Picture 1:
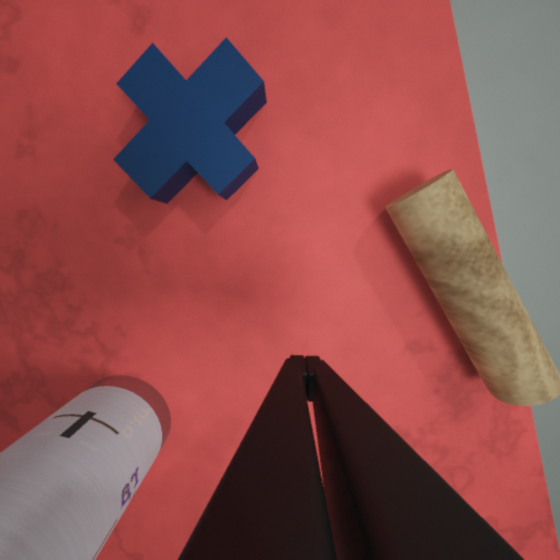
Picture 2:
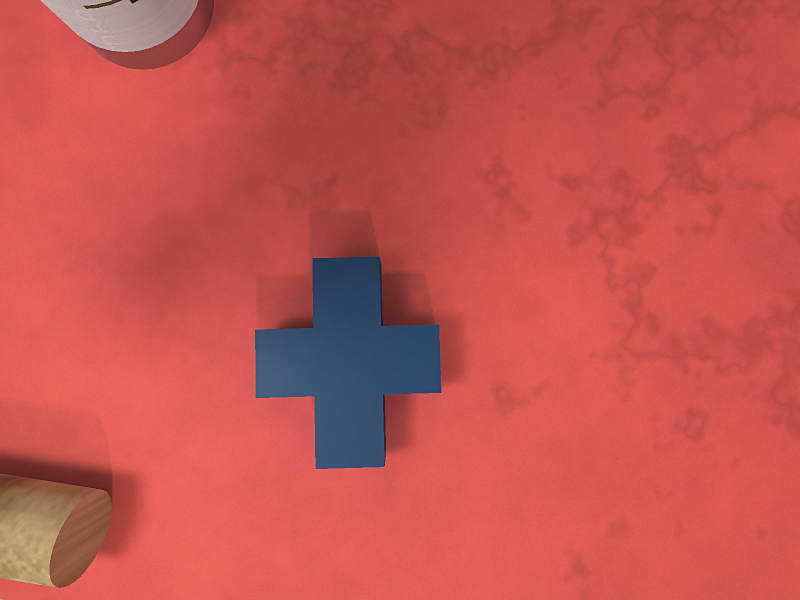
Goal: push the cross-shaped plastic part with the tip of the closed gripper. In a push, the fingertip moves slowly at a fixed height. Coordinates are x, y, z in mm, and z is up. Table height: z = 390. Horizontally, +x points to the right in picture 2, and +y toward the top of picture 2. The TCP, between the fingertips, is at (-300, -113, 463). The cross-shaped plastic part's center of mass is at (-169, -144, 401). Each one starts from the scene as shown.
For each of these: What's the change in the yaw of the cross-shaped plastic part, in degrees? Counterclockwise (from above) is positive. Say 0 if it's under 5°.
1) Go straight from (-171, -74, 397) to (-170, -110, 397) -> 0
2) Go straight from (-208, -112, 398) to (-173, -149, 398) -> 14
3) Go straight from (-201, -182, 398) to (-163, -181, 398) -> 29
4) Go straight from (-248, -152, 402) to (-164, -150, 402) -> 9
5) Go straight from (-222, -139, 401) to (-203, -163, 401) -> 20
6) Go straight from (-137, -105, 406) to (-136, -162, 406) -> -41
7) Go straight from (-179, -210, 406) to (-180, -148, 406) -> -14
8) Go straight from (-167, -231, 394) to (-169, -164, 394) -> 0
